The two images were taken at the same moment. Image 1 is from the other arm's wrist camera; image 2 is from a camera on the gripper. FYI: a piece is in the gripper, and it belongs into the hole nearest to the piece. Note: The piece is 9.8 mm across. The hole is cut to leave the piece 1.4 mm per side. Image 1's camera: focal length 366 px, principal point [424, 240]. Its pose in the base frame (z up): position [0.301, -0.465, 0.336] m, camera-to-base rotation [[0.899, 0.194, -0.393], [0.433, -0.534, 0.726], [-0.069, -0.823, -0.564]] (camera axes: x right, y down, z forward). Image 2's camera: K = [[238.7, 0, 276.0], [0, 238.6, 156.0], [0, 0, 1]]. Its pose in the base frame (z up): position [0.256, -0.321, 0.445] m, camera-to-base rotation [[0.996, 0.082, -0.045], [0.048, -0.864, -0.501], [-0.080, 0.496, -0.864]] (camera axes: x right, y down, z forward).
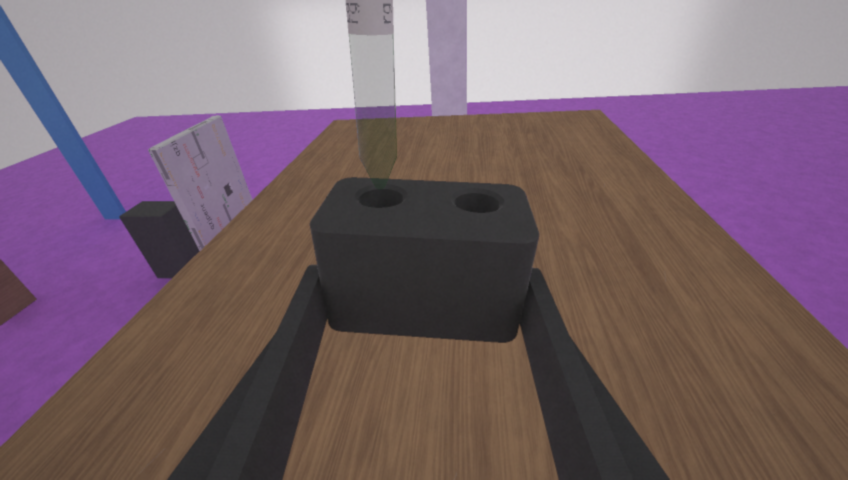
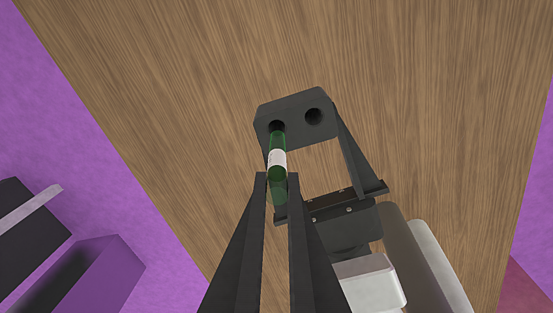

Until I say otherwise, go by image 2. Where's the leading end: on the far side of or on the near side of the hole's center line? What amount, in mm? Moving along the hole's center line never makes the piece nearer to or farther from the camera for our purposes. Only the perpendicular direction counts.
1.4 mm to the far side
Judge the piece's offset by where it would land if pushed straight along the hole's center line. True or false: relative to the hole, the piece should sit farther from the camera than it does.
False
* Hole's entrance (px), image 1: [381, 195]
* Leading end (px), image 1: [380, 187]
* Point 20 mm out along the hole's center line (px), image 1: [377, 123]
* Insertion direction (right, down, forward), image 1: [-0.01, 0.83, 0.55]
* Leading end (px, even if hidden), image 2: [277, 132]
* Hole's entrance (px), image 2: [276, 128]
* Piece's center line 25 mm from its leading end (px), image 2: [277, 147]
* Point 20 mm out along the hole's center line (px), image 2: [276, 140]
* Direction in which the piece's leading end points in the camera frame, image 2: [0.01, -0.46, 0.89]
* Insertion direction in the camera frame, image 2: [0.01, -0.46, 0.89]
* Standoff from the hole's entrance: 3.2 mm
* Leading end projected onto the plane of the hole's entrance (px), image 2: [277, 130]
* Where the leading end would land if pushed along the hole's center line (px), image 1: [380, 197]
